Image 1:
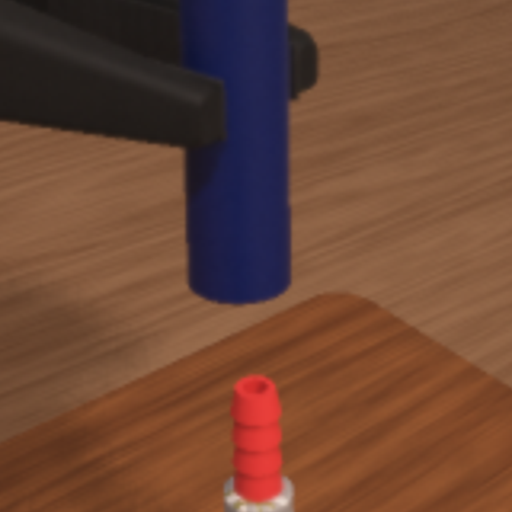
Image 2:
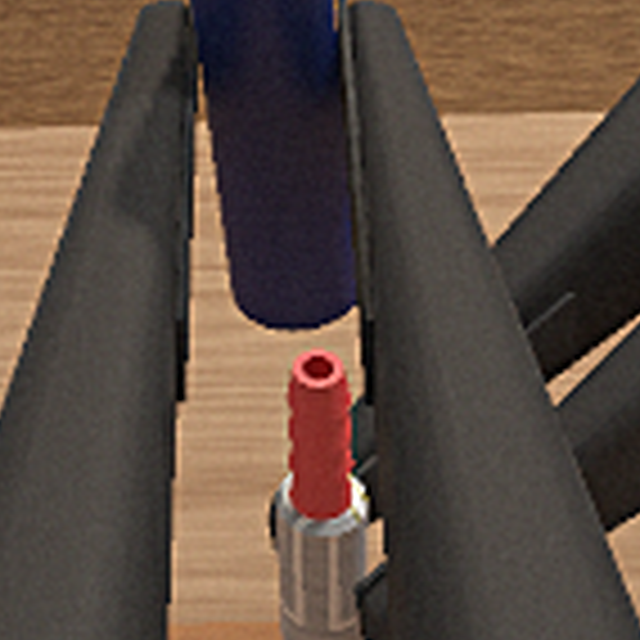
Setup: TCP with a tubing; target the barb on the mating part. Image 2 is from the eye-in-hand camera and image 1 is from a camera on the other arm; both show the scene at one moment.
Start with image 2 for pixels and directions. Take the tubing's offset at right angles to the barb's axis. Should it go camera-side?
No.
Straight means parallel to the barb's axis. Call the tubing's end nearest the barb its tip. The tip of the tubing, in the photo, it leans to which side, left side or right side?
right
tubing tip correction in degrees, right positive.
-4.6
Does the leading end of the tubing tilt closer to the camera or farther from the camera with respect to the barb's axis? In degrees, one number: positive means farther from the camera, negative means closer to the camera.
3.2
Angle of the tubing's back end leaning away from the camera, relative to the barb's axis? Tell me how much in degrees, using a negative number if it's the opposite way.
-3.2
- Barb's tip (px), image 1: (255, 387)
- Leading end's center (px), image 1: (239, 284)
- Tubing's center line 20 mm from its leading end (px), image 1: (235, 106)
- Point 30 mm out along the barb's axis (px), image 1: (248, 133)
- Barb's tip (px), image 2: (318, 368)
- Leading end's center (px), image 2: (298, 283)
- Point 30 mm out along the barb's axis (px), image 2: (310, 58)
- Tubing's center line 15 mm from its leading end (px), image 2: (278, 132)
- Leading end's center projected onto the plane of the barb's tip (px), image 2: (301, 395)
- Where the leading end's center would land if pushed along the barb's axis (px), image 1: (242, 371)
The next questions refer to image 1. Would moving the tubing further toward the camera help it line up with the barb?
Yes
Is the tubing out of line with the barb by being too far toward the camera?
No
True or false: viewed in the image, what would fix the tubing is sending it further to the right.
True
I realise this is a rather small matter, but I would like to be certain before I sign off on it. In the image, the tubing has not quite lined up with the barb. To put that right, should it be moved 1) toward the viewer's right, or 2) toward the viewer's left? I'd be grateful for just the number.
1
